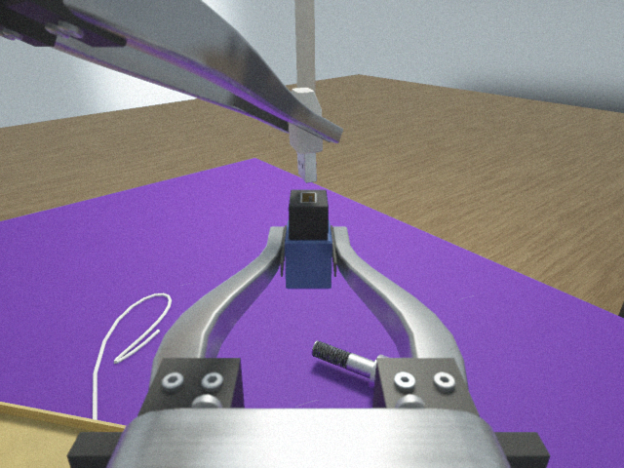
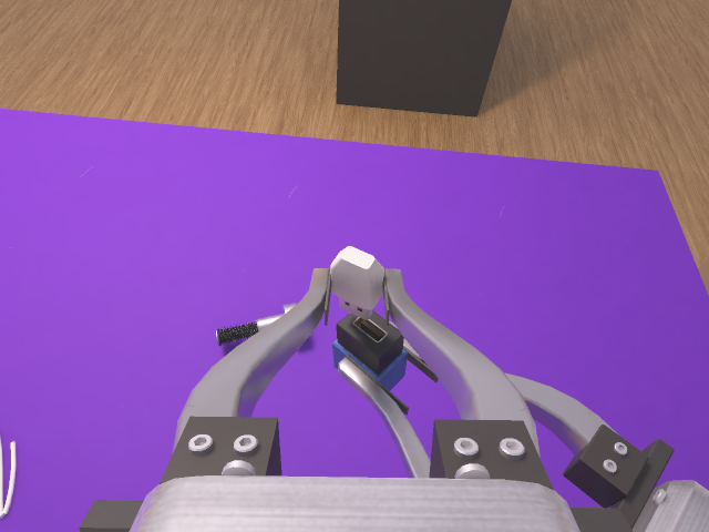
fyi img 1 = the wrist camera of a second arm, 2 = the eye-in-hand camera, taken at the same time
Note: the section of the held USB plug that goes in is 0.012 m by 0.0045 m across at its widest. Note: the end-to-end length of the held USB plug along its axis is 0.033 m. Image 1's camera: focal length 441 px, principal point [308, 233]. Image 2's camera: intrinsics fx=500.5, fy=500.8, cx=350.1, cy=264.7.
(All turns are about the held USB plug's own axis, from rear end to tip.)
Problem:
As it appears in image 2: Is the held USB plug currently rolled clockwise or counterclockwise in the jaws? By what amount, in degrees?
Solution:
clockwise, 28°
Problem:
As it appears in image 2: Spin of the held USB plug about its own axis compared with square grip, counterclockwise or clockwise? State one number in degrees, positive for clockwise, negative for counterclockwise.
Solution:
28
